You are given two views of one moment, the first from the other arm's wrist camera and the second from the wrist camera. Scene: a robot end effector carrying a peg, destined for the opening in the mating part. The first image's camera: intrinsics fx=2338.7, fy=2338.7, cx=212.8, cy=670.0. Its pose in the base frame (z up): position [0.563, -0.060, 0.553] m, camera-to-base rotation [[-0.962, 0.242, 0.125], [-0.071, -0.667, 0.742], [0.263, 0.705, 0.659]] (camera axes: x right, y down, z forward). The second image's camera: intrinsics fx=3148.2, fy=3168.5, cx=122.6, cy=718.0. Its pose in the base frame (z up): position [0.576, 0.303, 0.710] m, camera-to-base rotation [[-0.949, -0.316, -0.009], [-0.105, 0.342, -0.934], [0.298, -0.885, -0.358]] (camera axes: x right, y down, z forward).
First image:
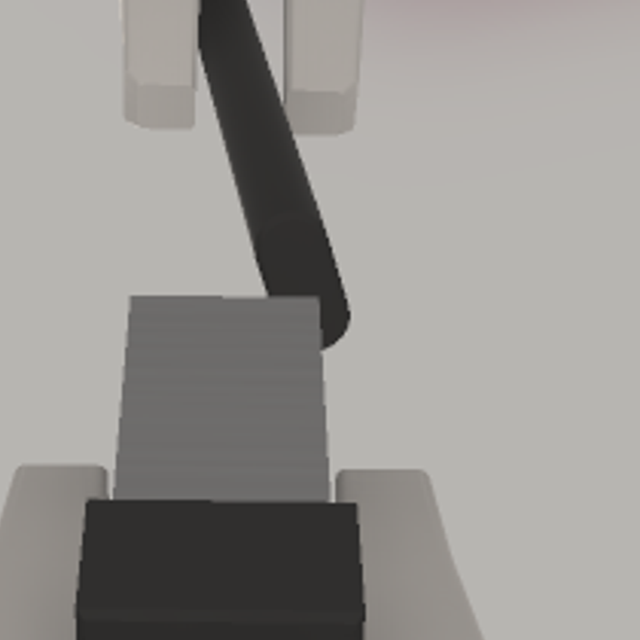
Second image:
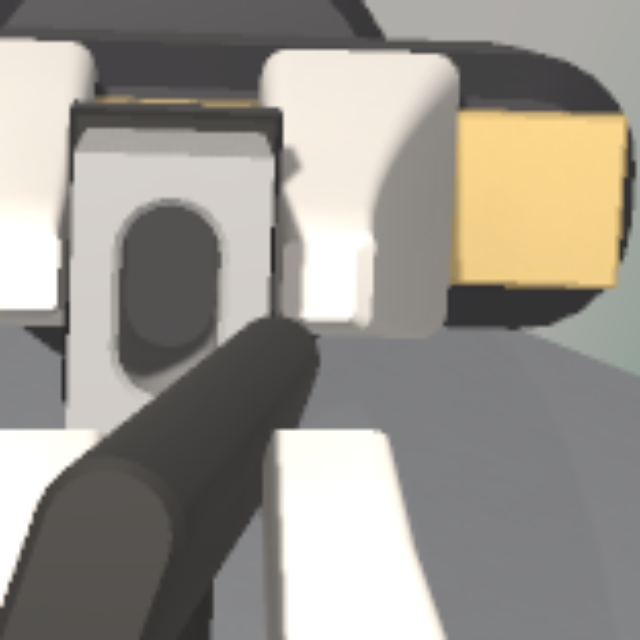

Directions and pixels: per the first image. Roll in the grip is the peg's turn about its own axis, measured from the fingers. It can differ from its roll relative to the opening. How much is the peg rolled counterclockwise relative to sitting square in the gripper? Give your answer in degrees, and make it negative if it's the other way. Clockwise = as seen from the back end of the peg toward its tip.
-19.5
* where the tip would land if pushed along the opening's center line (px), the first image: x=306, y=356
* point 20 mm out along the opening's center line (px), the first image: x=224, y=300
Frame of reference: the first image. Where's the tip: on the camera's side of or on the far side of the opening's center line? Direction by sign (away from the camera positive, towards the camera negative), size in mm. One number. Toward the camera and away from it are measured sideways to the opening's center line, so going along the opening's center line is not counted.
-5.0
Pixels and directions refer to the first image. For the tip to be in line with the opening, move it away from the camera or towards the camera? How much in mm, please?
5.0 mm away
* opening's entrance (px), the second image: x=169, y=303
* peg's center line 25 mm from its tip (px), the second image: x=226, y=442
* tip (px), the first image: x=303, y=285
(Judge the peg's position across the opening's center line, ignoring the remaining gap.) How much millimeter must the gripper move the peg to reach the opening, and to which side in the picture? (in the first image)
6.5 mm to the left
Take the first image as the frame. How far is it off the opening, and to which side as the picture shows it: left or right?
6.5 mm to the right
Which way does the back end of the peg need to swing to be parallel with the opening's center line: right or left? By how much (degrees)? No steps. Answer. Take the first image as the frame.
5.8° right
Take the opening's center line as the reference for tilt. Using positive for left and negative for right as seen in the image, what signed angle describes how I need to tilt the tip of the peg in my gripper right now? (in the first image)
5.8°
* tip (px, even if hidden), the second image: x=258, y=405
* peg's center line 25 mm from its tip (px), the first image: x=268, y=173
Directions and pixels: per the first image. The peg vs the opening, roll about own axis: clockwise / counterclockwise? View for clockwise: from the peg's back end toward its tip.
clockwise
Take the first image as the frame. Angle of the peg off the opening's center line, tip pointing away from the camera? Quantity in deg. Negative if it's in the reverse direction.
-2.6
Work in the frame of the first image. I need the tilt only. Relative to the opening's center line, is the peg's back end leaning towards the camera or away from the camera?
away
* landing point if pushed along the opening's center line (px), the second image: x=254, y=381
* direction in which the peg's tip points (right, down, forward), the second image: [0.12, -0.18, 0.98]
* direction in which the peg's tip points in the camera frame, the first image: [0.09, 0.54, -0.84]
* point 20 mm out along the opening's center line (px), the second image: x=167, y=337
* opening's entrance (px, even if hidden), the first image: x=222, y=417
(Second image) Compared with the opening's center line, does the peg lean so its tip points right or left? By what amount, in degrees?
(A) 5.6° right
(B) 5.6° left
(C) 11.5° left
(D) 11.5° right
A
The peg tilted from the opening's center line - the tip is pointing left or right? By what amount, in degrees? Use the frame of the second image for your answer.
5.6° right
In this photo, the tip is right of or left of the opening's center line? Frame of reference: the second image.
right
